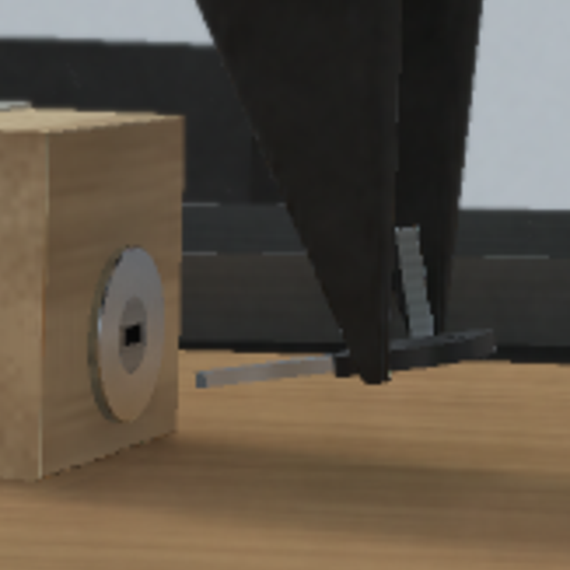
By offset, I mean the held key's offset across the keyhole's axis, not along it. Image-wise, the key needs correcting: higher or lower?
Higher
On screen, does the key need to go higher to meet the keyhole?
Yes
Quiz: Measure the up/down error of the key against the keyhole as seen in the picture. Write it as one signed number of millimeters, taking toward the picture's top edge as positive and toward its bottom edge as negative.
-7.1 mm
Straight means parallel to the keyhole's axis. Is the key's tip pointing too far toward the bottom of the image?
Yes
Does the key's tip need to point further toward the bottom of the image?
No
